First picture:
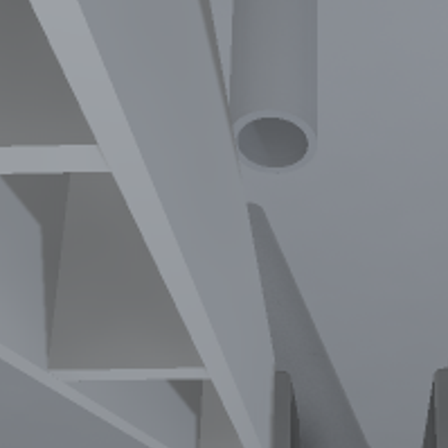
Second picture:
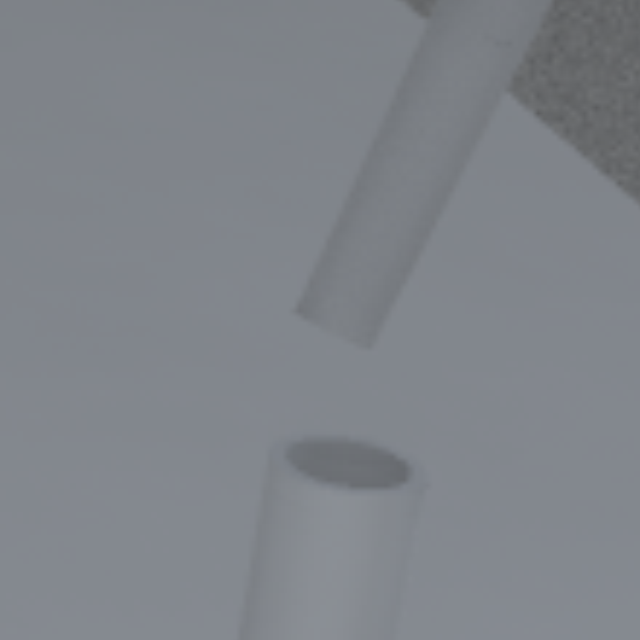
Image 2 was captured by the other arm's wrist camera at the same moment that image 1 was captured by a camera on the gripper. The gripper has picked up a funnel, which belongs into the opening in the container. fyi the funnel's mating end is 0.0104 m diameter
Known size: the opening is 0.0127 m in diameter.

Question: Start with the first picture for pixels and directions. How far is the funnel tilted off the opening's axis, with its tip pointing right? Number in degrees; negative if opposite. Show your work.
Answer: Tip at x=242, y=220
30 mm back along its center line: x=300, y=364
If it were straight, that would be at x=237, y=377
The difference has a component of 63.0 px right
At about 6.05 px/mm, that's 63.0 / 6.05 = 10.4 mm
Its back end leans asin(10.4 / 30) = 20° that way, so its tip points left
=> -20
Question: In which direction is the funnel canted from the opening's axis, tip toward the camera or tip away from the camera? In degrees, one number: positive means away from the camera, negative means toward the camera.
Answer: +4
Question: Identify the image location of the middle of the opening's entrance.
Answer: x=272, y=143
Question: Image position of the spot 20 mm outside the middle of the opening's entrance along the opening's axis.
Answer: x=270, y=241
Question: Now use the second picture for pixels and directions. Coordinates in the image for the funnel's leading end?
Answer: x=333, y=330
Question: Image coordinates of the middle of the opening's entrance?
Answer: x=348, y=463
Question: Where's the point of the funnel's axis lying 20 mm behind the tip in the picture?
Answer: x=424, y=142
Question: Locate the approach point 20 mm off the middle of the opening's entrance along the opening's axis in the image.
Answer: x=381, y=273
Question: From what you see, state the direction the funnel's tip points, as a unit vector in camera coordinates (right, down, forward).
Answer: [-0.43, 0.89, 0.14]
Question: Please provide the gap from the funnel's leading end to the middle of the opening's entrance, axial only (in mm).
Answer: 14.8
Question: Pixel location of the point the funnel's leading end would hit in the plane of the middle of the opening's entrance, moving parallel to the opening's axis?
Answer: x=308, y=470
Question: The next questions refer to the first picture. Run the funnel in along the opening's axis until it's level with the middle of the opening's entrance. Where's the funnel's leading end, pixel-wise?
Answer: x=244, y=148
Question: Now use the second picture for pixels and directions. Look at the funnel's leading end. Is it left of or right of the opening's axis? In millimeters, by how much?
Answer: 3.7 mm left
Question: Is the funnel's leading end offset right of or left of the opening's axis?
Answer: Left
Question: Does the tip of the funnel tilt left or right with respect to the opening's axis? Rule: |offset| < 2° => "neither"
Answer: Left
